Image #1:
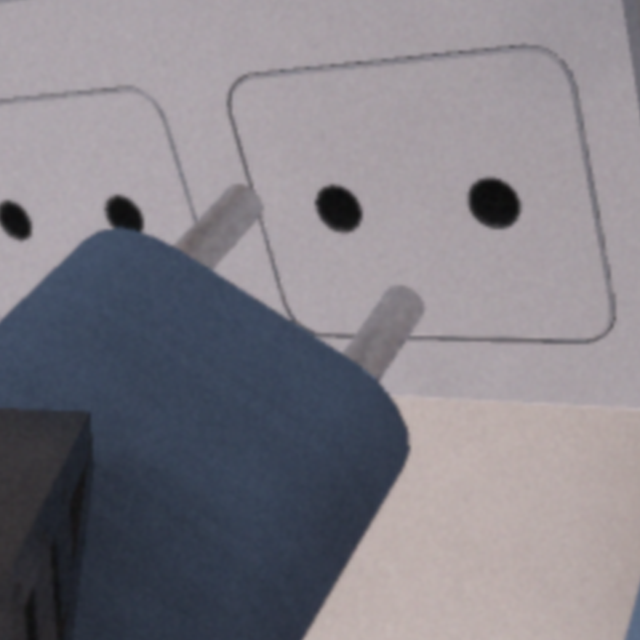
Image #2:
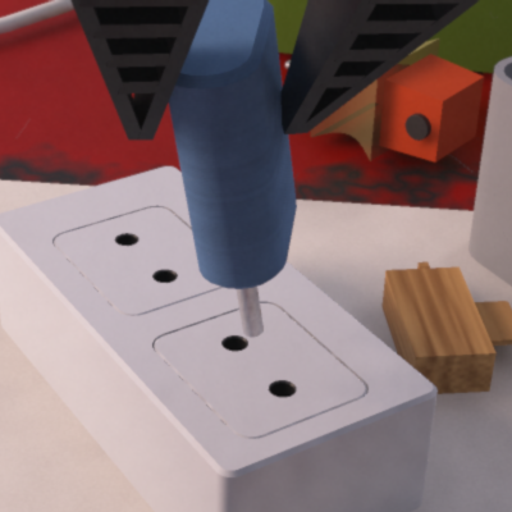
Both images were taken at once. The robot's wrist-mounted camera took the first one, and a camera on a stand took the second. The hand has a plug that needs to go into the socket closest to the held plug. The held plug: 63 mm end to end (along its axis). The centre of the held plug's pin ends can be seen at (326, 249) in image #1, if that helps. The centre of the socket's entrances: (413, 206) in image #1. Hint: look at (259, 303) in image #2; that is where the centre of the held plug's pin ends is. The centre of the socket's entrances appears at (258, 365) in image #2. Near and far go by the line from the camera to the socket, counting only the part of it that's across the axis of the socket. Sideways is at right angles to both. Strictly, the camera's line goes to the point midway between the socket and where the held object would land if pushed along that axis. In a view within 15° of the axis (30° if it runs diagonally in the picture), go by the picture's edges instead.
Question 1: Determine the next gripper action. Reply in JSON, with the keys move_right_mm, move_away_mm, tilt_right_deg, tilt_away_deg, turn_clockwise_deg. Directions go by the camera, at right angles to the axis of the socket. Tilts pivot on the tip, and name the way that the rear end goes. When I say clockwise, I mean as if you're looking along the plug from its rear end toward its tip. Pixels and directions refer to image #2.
{"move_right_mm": 0.2, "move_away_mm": -3.3, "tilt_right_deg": 8, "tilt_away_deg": 4, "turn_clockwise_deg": -40}
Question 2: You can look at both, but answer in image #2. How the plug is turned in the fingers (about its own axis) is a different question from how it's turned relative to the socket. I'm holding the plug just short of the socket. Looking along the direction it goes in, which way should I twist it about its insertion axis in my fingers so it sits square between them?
Counterclockwise
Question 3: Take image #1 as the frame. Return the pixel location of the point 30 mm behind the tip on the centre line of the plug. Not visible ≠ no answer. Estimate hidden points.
(163, 455)
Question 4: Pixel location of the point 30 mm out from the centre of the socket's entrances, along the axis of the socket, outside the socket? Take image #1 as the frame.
(273, 344)
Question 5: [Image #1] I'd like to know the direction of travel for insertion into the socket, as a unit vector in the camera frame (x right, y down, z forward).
[0.45, -0.43, 0.79]
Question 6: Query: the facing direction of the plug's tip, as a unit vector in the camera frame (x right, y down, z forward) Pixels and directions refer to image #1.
[0.43, -0.56, 0.71]
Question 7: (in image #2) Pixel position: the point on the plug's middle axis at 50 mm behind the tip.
(228, 95)
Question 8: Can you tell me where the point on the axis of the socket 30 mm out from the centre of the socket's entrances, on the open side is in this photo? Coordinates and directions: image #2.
(262, 247)
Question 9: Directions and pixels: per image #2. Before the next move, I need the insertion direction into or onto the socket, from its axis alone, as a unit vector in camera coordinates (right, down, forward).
[-0.01, 0.79, 0.61]
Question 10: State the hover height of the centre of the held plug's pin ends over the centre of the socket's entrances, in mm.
14 mm
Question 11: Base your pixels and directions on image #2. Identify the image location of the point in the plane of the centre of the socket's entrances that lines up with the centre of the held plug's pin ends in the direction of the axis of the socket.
(257, 356)
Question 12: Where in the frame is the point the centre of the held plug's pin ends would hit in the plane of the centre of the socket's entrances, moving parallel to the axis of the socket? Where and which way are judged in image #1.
(386, 193)
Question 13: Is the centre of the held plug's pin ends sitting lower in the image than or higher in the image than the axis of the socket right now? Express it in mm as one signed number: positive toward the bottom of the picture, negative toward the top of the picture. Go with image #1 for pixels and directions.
-3
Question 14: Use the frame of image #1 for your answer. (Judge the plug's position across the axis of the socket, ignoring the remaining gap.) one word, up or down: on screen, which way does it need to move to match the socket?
down
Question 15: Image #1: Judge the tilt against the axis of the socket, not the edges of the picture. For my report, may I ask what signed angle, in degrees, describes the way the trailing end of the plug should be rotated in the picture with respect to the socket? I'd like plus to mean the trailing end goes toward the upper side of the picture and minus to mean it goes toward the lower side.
+6°
